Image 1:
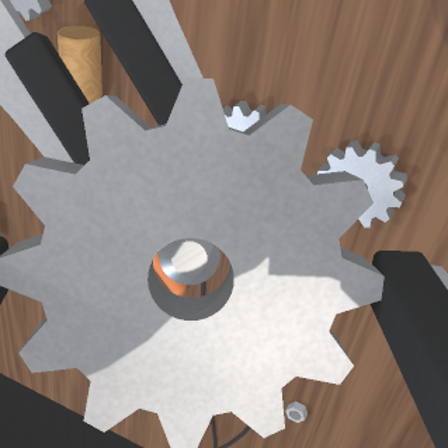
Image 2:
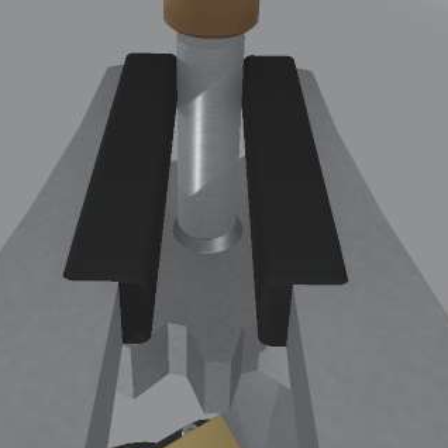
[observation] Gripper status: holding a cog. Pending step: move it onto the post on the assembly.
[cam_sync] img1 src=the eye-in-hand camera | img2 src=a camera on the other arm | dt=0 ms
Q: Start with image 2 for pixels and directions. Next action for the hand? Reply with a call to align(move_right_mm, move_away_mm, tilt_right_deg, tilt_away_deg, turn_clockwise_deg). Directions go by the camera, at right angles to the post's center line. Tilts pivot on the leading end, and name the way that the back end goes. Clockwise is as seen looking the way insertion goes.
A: align(-0.1, -0.4, 0, 0, 0)
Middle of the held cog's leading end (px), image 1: (191, 261)
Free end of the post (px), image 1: (189, 258)
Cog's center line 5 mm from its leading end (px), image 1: (191, 270)
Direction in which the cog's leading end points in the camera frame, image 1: [-0.01, -0.28, 0.96]
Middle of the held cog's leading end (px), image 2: (207, 228)
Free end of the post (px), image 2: (206, 228)
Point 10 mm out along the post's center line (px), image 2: (205, 279)
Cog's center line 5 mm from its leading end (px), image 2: (207, 254)
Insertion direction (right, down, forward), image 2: [0.02, -0.87, -0.48]
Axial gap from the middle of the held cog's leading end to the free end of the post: 0.2 mm
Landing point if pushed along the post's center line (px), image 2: (207, 227)
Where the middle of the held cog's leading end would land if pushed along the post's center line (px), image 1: (191, 260)
